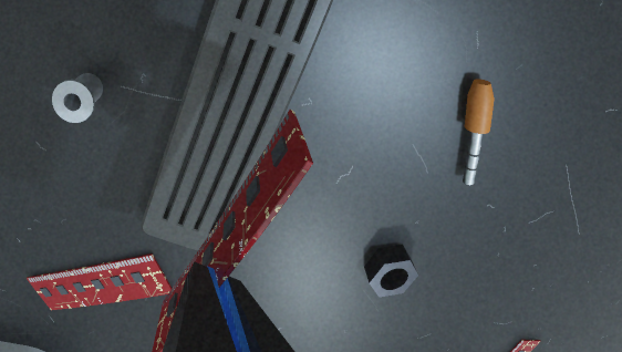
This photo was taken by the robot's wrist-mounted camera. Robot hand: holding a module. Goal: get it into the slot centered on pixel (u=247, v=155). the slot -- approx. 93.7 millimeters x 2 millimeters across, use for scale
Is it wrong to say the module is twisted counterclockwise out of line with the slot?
Yes
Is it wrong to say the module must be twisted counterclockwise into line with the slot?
No
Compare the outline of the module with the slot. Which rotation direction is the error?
Clockwise
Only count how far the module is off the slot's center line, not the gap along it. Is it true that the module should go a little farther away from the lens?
No
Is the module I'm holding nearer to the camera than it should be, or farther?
It's farther than it should be.
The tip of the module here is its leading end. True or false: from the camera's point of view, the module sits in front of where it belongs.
False
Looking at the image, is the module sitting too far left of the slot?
Yes
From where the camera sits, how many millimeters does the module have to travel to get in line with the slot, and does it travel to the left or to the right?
10 mm, to the right
